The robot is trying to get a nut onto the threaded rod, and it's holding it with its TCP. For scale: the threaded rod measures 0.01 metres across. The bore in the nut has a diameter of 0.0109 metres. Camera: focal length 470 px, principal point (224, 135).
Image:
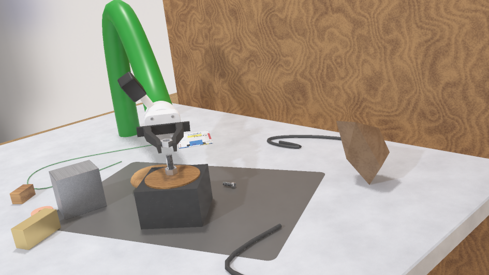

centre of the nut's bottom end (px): (166, 146)
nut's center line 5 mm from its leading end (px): (166, 142)
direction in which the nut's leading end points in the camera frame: [0.07, 0.95, 0.30]
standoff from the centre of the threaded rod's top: 13.9 mm
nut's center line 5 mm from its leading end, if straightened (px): (166, 142)
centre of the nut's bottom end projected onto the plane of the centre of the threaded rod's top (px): (168, 154)
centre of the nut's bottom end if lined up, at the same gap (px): (166, 145)
